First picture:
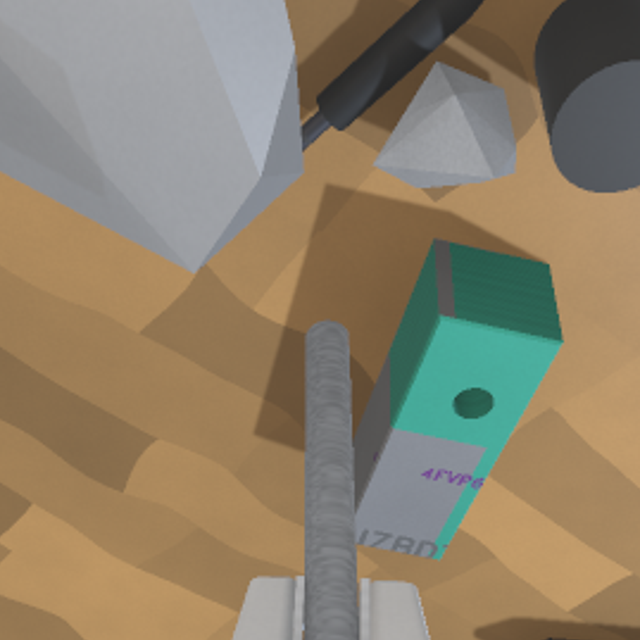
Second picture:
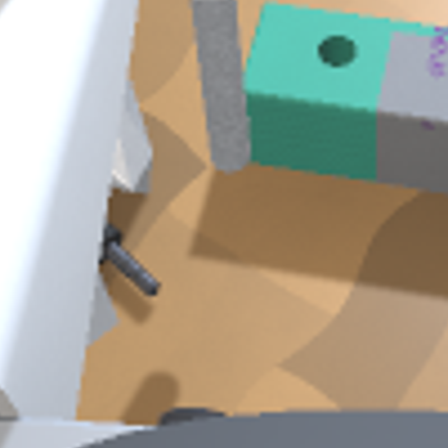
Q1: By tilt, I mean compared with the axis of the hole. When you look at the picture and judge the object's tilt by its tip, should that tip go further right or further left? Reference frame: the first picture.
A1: The tip should go further right.
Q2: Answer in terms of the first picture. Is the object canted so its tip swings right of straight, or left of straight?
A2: Left
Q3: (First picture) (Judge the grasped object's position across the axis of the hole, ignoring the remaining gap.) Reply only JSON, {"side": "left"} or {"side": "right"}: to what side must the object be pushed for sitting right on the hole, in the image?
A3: {"side": "right"}
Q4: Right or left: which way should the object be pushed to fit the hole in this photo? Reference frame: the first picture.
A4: It should be pushed to the right.
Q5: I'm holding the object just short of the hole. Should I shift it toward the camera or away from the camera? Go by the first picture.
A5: I should shift it away from the camera.
